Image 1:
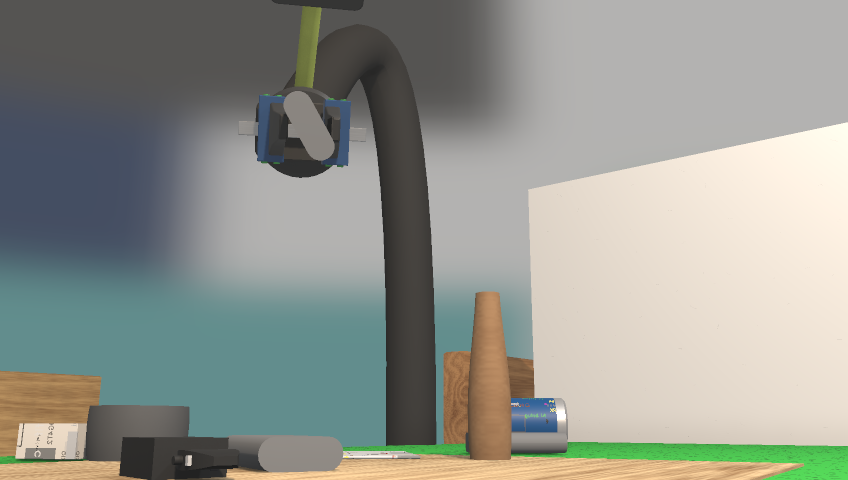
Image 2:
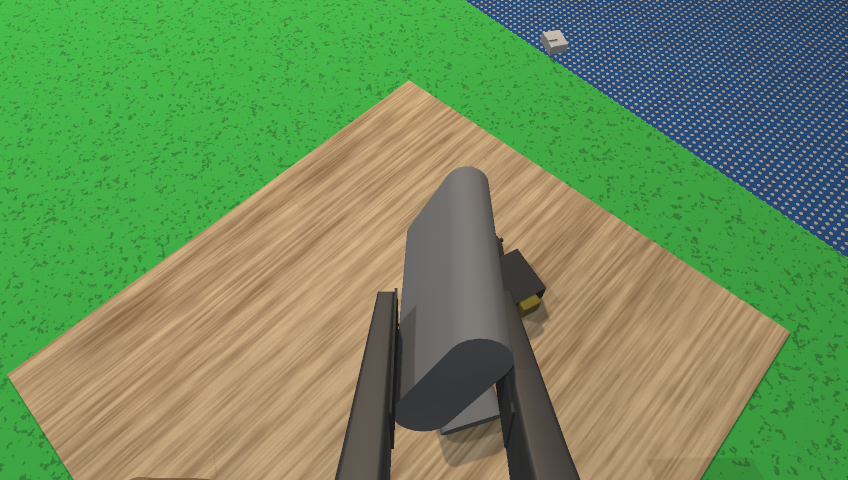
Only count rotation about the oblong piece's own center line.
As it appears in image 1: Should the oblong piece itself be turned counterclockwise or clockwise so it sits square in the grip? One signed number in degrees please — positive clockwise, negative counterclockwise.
+31
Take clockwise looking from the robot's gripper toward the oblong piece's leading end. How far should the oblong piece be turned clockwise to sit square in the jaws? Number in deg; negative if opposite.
-31
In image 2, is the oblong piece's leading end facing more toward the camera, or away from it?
Away
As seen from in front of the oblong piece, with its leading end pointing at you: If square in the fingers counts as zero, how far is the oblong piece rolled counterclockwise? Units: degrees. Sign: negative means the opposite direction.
+31
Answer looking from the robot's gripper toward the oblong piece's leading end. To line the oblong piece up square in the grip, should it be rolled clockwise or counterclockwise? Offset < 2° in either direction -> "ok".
Counterclockwise
